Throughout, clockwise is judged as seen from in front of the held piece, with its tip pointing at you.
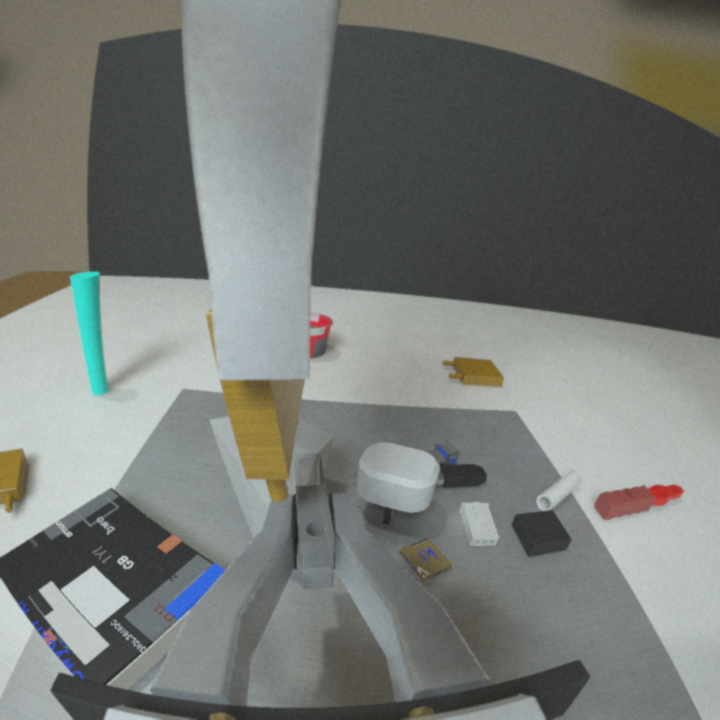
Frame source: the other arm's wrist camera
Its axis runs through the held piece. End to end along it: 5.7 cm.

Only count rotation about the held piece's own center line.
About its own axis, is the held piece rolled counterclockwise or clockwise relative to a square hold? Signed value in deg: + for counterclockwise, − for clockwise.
7
